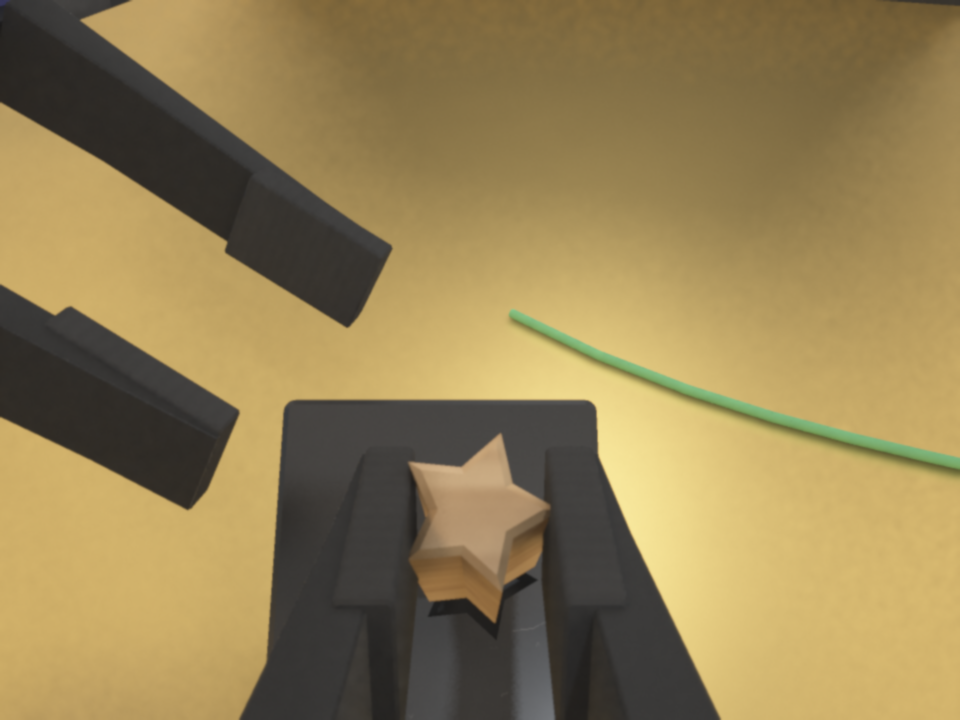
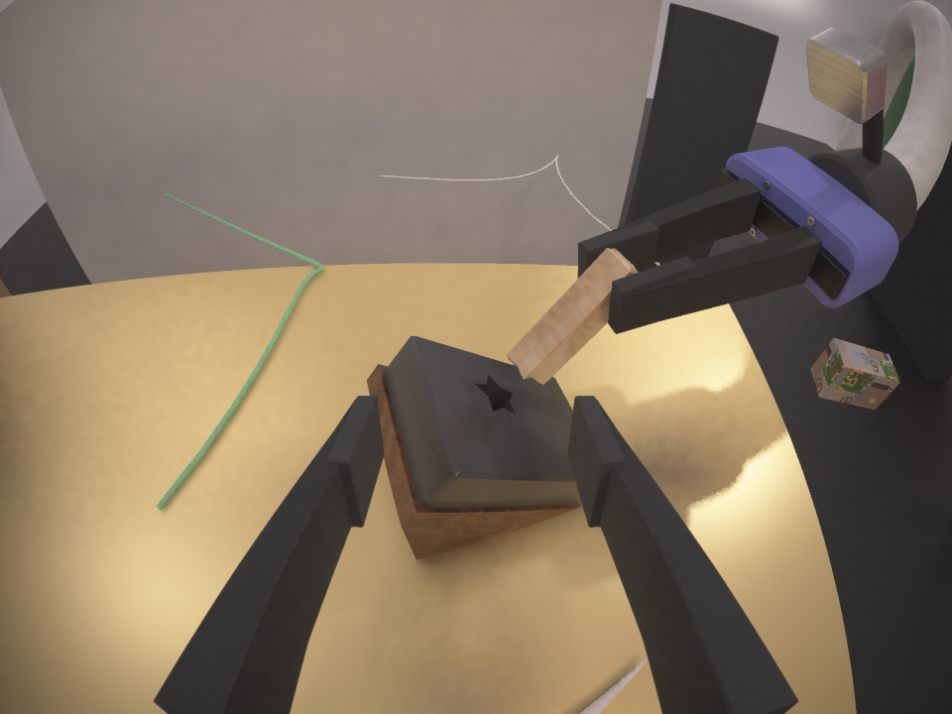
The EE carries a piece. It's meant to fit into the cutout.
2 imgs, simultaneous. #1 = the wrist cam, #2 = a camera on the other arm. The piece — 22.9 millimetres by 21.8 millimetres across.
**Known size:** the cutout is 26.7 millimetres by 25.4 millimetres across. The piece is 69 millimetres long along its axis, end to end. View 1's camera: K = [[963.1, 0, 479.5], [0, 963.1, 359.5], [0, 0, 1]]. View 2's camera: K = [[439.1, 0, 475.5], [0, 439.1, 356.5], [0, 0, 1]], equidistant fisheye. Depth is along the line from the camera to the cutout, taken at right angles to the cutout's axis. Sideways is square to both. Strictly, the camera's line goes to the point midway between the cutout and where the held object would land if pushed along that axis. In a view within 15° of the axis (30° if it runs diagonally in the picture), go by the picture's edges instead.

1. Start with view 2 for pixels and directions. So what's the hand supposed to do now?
It's lined up and straight, so push it straight in.
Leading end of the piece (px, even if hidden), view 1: (476, 567)
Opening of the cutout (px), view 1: (477, 580)
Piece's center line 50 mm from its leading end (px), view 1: (475, 529)
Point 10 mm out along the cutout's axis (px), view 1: (477, 575)
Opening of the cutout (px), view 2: (497, 395)
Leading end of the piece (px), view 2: (524, 368)
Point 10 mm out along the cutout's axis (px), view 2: (510, 382)
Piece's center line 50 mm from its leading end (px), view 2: (597, 292)
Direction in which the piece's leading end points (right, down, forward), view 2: [-0.59, 0.65, 0.47]
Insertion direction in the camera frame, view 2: [-0.59, 0.65, 0.47]
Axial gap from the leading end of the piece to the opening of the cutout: 21 mm
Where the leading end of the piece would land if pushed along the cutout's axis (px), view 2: (496, 395)
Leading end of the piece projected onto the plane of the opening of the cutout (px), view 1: (477, 577)
